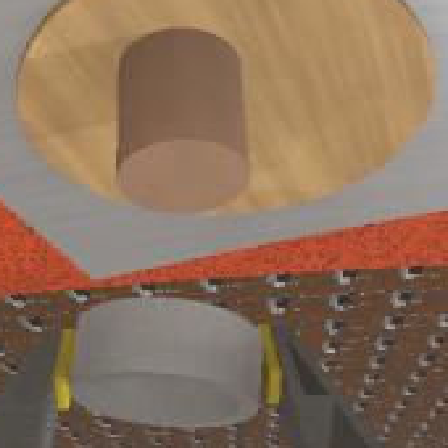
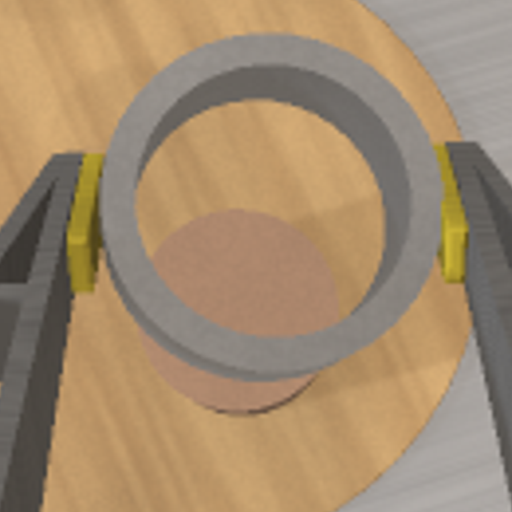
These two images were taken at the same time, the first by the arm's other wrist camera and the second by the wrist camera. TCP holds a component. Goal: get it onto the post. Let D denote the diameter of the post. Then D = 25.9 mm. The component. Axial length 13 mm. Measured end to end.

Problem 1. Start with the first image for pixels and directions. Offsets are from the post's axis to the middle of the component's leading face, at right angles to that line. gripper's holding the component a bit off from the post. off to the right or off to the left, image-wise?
to the left
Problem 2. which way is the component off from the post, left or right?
left
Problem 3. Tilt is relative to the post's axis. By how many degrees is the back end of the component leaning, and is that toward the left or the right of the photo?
6.9°, toward the left.
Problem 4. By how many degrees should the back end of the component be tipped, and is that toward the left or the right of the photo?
6.9°, toward the right.
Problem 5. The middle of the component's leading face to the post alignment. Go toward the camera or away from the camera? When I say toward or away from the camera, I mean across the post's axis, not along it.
Toward
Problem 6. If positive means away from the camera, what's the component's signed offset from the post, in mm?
+6.1 mm
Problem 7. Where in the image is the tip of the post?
x=183, y=179
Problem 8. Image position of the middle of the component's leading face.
x=170, y=334
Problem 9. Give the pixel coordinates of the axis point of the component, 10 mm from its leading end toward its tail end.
x=165, y=386
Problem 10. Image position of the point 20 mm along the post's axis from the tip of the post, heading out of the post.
x=187, y=271
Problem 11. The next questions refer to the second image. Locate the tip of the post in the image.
x=237, y=309
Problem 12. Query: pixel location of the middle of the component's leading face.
x=259, y=223
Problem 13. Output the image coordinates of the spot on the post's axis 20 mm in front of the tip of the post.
x=232, y=291
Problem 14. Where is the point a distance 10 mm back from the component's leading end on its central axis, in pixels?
x=270, y=204
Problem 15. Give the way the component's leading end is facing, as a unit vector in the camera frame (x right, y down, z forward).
[-0.15, 0.15, 0.98]
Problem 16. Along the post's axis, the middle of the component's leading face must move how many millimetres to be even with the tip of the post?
29.6 mm
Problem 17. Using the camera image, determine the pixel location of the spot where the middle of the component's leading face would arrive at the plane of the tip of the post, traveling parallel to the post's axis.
x=262, y=260
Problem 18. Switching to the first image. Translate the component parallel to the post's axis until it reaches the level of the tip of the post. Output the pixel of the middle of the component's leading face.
x=166, y=196
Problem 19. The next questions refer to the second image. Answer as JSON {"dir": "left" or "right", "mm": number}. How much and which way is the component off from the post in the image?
{"dir": "right", "mm": 3.2}
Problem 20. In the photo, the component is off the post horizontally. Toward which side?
The right side
